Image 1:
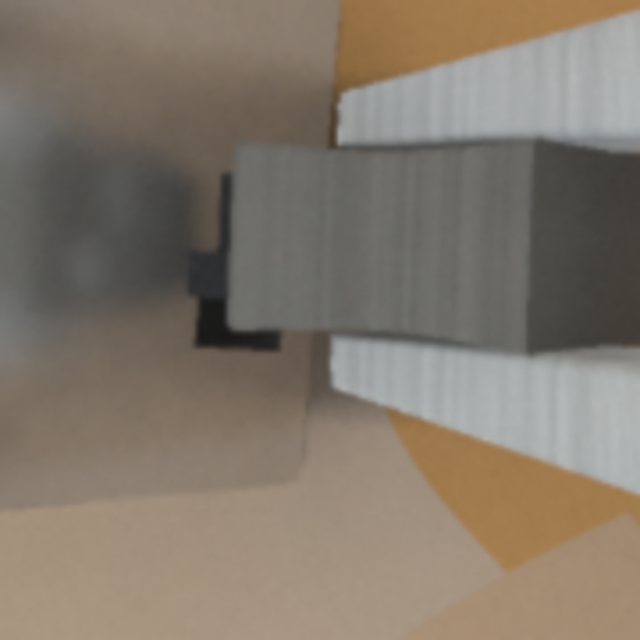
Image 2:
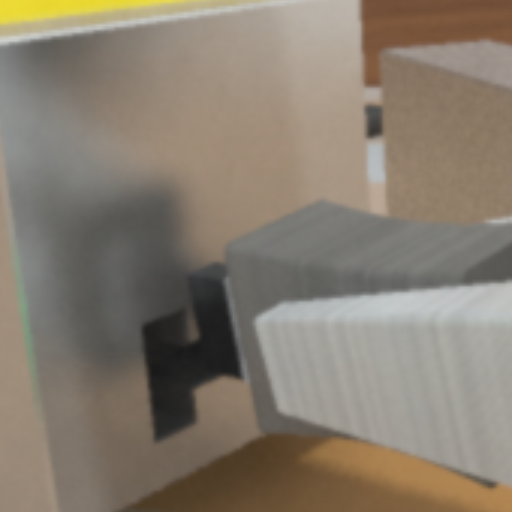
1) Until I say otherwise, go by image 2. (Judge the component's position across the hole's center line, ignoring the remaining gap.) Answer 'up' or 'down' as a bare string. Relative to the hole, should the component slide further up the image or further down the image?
down

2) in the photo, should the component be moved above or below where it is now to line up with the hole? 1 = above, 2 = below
2

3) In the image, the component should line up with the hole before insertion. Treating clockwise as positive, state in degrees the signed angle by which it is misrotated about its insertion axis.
-5°

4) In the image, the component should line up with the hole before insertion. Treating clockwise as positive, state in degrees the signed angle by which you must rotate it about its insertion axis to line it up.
+5°

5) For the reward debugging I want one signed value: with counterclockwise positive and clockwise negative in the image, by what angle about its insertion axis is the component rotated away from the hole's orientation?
5°
